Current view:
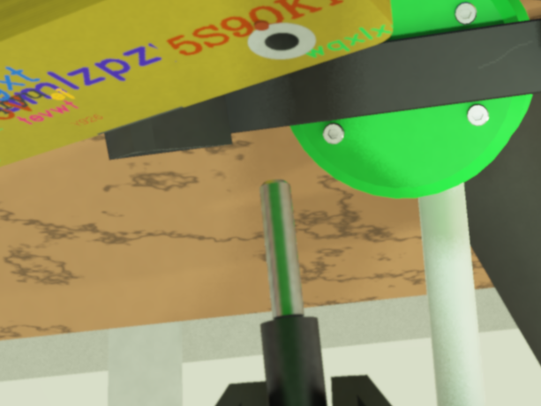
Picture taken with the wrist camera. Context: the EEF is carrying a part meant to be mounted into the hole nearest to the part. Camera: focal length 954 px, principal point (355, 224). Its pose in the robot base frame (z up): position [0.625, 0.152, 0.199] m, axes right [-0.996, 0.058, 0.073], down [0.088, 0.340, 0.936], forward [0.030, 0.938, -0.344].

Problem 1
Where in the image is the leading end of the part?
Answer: (274, 182)
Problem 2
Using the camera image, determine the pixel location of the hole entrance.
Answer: (281, 41)
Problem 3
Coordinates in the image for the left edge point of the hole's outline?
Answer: (264, 42)
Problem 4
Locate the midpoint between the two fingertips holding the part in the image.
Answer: (300, 399)
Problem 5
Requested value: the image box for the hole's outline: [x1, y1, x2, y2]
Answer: [264, 32, 299, 50]
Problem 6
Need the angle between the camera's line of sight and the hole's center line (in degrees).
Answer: 58.8
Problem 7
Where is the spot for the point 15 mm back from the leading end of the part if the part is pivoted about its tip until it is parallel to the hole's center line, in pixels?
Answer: (279, 295)
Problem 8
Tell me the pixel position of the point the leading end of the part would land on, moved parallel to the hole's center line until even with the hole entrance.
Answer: (267, 41)
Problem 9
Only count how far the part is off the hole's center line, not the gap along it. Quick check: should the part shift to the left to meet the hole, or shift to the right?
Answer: It should shift to the right.
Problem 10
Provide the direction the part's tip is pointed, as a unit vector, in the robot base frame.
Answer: [0.04, -0.12, -0.99]
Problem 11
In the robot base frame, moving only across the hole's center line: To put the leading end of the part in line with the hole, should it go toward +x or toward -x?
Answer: -x
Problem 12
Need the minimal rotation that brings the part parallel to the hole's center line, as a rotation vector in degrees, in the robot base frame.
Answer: [7, 2, 0]
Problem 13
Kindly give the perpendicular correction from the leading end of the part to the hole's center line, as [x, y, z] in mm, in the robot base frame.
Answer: [-1.9, 0.3, 0.0]
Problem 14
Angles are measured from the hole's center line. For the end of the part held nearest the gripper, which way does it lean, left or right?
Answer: right
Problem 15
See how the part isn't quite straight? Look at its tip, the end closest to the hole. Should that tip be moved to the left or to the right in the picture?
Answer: Right
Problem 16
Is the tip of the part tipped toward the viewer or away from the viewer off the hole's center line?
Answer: Toward
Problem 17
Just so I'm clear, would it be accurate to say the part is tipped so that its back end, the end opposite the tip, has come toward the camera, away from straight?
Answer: No
